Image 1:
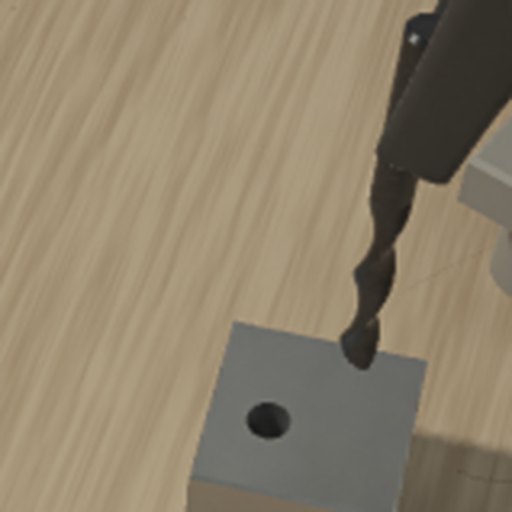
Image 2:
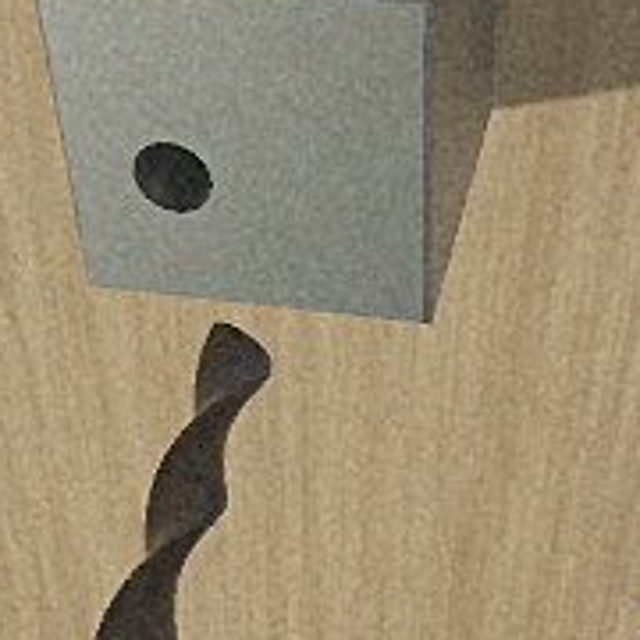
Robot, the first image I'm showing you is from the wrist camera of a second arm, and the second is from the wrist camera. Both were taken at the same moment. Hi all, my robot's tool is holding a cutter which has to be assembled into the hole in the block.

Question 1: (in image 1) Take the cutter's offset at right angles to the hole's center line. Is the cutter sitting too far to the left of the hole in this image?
No
